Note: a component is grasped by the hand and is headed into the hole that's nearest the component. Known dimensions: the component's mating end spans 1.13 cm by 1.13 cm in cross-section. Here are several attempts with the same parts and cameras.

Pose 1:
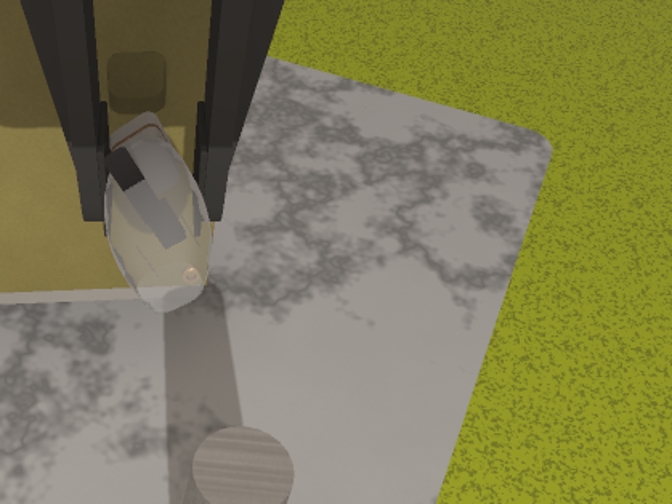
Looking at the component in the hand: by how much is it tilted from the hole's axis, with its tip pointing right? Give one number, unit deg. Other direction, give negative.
-4
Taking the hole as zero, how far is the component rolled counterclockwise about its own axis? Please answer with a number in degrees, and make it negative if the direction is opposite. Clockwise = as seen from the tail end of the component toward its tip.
+29
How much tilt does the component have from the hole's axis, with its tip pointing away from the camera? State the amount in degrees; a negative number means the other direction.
+1
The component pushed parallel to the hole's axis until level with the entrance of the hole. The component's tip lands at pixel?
(138, 105)

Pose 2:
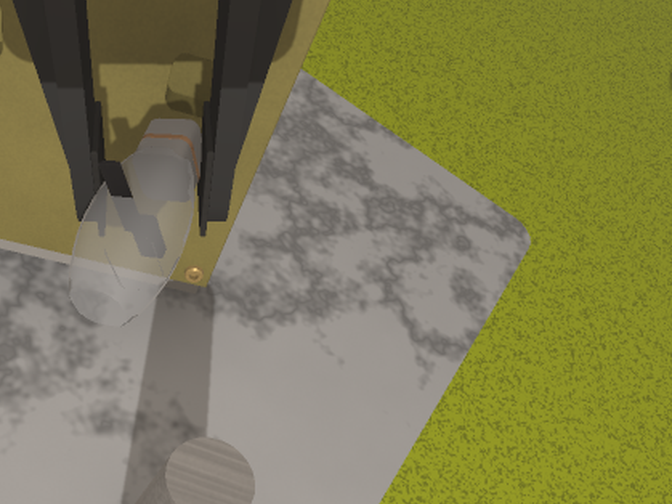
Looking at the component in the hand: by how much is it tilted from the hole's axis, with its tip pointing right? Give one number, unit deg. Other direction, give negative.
+16
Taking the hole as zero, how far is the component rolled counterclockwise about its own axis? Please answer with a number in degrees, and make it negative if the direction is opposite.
+27
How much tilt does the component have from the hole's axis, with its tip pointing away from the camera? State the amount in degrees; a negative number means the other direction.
-8
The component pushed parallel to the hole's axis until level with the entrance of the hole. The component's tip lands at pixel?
(186, 84)

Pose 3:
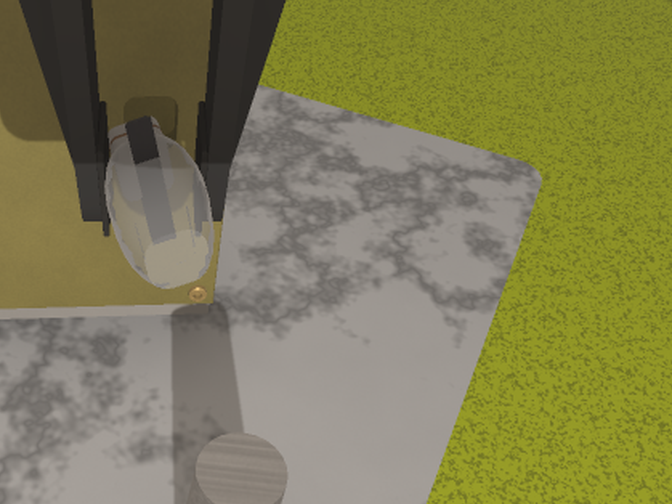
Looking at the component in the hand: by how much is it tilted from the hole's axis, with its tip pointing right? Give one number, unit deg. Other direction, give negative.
-9
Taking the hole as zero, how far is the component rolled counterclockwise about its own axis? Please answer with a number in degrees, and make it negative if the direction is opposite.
+12
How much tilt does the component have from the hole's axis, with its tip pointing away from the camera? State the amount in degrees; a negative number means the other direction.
+8
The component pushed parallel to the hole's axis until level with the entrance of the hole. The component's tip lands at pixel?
(134, 98)

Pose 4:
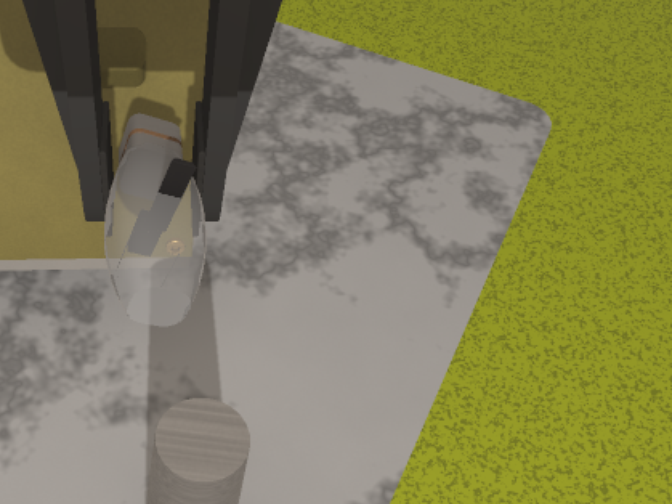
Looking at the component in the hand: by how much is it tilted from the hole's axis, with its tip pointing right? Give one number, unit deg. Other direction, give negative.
-1
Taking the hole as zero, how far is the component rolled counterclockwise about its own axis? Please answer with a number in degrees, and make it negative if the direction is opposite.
-19
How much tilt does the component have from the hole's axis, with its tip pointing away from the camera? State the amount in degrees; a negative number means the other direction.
-3
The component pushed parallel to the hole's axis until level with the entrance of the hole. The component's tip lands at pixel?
(146, 71)

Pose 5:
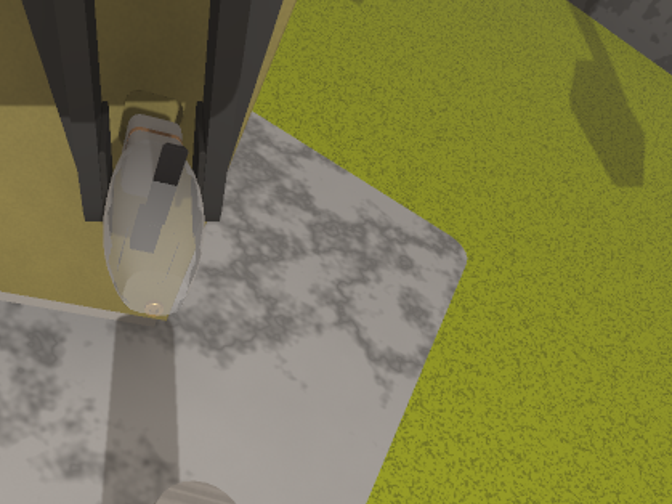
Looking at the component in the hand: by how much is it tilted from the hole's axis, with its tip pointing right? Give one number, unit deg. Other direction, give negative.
-1
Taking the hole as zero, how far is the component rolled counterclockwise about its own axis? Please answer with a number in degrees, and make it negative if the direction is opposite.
0
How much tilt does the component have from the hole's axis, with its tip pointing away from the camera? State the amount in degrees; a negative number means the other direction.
0
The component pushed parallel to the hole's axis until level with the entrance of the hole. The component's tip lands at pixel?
(150, 124)

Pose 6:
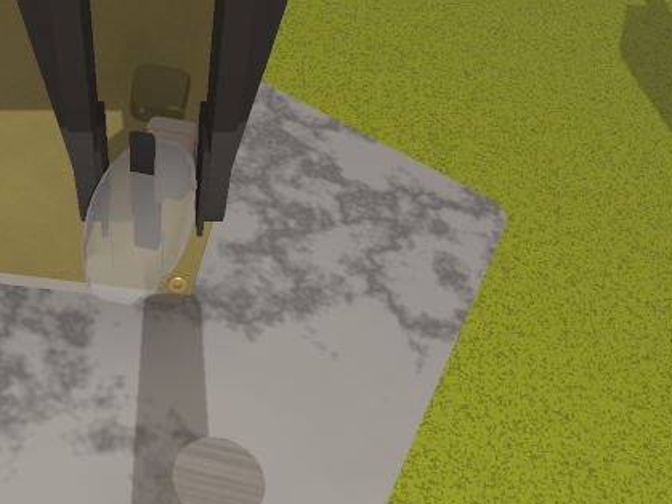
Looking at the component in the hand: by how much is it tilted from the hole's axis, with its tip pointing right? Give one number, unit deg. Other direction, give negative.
+15
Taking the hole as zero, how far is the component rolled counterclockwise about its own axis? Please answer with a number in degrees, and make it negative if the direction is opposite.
+9
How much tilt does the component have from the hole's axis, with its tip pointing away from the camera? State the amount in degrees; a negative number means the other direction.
+3
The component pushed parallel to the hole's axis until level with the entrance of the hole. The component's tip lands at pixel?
(172, 99)
